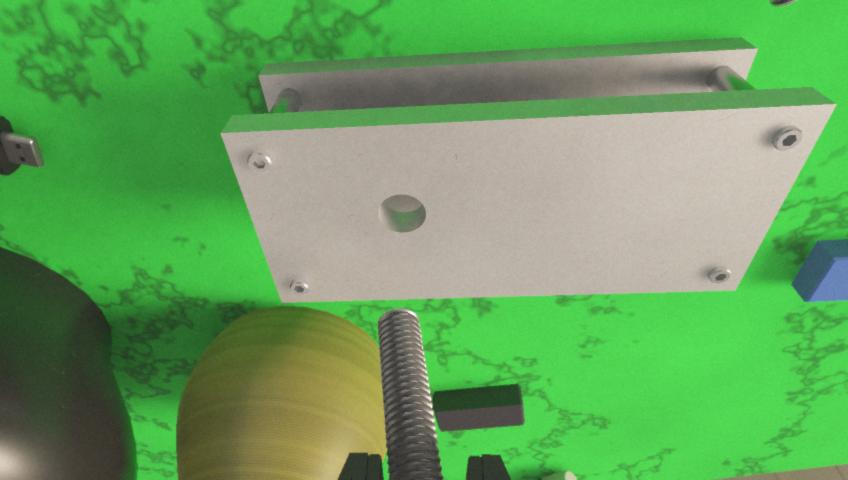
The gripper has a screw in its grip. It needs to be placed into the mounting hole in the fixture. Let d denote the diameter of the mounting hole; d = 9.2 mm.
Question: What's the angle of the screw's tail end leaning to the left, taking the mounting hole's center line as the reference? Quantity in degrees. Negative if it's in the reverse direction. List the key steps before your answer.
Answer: Tip at (398, 321)
20 mm back along its center line: (409, 419)
If it were straight, that would be at (392, 420)
The difference has a component of 16.9 px to the right
At about 6.39 px/mm, that's 16.9 / 6.39 = 2.6 mm
Its tail end leans asin(2.6 / 20) = 7° that way, so its tip points to the left
Answer: -7
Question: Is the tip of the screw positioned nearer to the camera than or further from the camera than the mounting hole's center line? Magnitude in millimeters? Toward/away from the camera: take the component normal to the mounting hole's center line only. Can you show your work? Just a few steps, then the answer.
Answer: Tip at (398, 321), mounting hole at (402, 214)
Gap along the axis ≈ 15.6 mm
Pushed straight in, it lands at (401, 264)
Its miss has a component of 50.1 px further from the camera
Scale that way ≈ 3.76 px/mm
Offset = 50.1 / 3.76 = 13.3 mm
Answer: 13.3 mm further
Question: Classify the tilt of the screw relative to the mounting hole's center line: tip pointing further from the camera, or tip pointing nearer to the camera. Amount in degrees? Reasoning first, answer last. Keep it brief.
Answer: Tip at (398, 321)
20 mm back along its center line: (409, 419)
If it were straight, that would be at (392, 420)
The difference has a component of 0.8 px nearer to the camera
At about 3.28 px/mm, that's 0.8 / 3.28 = 0.2 mm
Its tail end leans asin(0.2 / 20) = 1° that way, so its tip points further from the camera
Answer: 1° further
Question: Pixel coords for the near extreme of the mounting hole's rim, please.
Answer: (403, 194)
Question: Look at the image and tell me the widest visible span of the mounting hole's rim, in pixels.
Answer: 48
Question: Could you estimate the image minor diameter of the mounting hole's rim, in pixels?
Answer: 38
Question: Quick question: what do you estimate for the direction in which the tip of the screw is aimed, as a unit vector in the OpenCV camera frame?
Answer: [-0.11, -0.66, 0.74]
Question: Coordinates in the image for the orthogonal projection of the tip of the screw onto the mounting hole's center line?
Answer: (398, 270)
